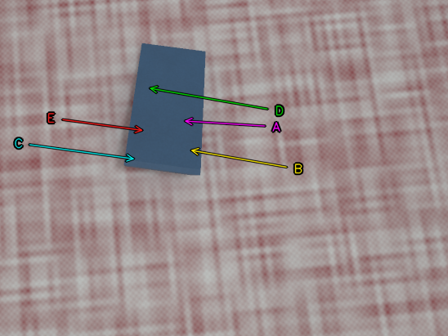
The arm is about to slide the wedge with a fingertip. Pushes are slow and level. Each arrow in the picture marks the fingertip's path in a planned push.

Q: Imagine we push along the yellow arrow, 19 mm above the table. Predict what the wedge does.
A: It slides, and turns clockwise by about 25° (seen from above).
